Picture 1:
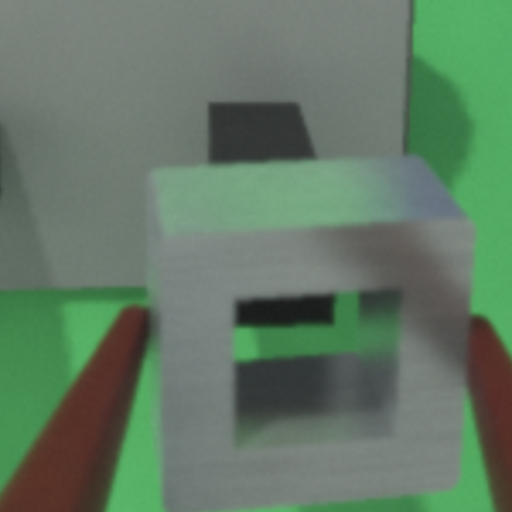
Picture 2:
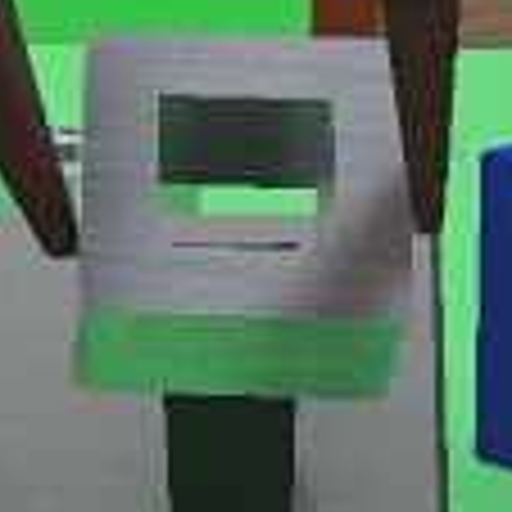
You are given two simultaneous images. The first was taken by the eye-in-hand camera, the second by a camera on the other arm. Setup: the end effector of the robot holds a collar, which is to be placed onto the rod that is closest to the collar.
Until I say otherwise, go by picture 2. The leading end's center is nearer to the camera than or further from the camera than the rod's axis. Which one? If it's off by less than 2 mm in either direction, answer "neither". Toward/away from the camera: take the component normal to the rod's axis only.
neither
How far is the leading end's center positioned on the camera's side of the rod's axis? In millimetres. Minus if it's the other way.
-1.3
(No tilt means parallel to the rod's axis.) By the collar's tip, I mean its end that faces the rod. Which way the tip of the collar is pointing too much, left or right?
It points too much to the left.
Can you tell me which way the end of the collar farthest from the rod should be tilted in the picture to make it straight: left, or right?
Left
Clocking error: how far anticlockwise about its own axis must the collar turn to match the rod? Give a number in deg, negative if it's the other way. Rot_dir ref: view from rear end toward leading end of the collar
0
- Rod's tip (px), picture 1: (280,281)
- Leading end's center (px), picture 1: (286,290)
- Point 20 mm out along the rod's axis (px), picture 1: (300,381)
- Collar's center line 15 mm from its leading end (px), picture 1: (315,365)
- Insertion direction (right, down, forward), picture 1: [-0.07, -0.28, 0.96]
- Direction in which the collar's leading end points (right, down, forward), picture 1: [-0.16, -0.28, 0.95]
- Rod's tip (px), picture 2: (229,294)
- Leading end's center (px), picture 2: (231,258)
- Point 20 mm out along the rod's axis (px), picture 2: (228,185)
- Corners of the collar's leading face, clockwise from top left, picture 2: (79,121), (384,131), (390,402), (71,391)
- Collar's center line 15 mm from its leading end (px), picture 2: (245,175)
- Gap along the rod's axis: 4.5 mm
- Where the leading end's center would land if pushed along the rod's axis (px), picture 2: (231,282)
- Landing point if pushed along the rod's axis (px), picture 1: (282,270)
